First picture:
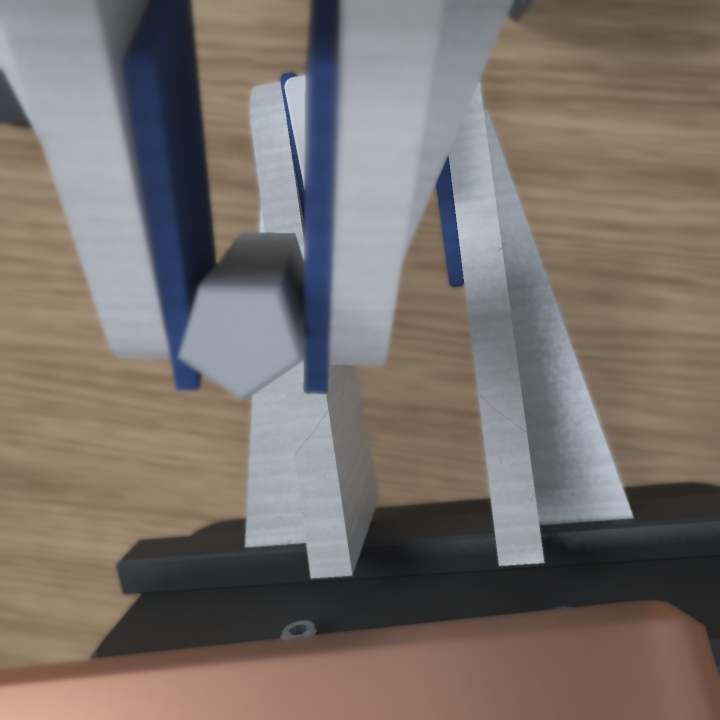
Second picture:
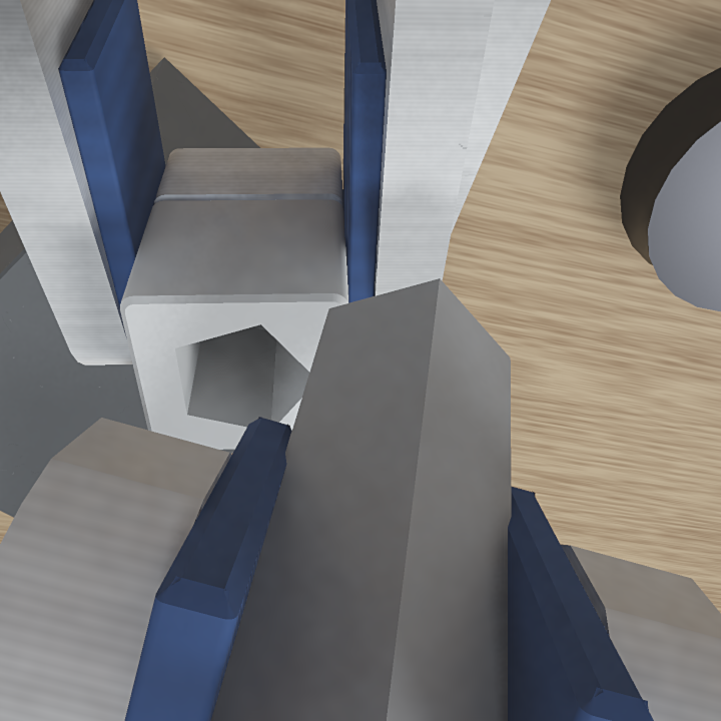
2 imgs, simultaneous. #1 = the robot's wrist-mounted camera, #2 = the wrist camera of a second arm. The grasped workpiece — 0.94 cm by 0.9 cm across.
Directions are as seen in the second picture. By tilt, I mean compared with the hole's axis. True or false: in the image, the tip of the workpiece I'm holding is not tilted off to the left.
True
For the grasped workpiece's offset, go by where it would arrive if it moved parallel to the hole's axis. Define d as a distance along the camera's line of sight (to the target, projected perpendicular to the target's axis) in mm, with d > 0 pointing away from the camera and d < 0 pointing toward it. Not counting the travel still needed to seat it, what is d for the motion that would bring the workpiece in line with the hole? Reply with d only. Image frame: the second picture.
13
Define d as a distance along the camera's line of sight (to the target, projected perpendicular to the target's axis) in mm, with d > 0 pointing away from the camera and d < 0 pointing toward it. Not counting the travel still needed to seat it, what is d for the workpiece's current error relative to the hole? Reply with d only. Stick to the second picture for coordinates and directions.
-13
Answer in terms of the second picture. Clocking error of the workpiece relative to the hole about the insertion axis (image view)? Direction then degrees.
CCW 6 deg
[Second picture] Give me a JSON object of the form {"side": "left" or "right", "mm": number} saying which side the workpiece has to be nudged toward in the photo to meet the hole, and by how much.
{"side": "left", "mm": 10}
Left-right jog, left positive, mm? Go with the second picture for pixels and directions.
10 mm
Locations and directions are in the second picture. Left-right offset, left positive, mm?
-10 mm
